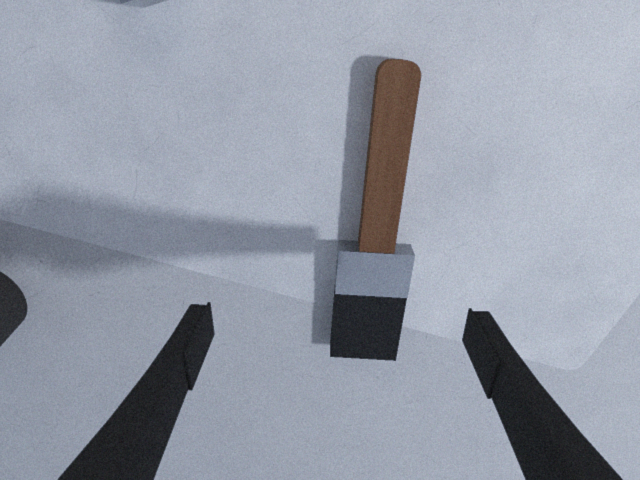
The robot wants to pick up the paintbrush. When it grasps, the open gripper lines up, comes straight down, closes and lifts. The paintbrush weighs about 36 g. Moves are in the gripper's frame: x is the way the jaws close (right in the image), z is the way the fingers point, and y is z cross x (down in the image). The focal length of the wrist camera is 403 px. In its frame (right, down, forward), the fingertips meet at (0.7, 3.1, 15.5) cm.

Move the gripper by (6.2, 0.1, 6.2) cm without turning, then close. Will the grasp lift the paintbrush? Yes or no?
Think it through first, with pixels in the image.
Open fingertips: (362, 249) and (549, 252)
Their height above the table: 0.6 cm
Way in: a finger hits the paintbrush at (362, 252).
Answer: No

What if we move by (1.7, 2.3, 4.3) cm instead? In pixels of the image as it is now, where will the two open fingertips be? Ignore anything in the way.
(274, 304) and (466, 308)

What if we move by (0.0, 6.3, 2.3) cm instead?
(238, 390) and (430, 395)

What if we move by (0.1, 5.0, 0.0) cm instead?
(226, 409) and (447, 415)

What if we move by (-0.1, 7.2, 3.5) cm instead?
(241, 386) and (420, 391)

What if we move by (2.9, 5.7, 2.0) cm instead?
(295, 387) and (493, 392)

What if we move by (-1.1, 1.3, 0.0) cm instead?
(189, 344) and (431, 350)
